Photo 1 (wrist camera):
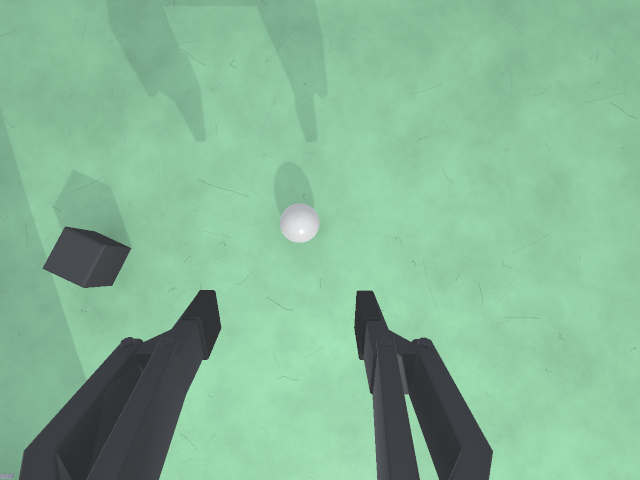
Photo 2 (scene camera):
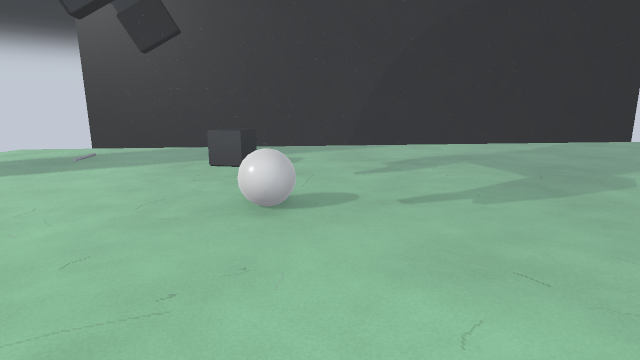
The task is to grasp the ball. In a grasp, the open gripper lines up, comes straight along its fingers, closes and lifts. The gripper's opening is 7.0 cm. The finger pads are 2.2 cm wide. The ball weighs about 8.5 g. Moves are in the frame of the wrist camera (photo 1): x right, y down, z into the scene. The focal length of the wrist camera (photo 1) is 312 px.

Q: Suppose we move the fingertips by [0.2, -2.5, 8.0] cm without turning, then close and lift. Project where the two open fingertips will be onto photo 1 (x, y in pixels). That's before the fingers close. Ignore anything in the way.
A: [255, 254] and [346, 254]

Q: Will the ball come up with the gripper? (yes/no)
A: no
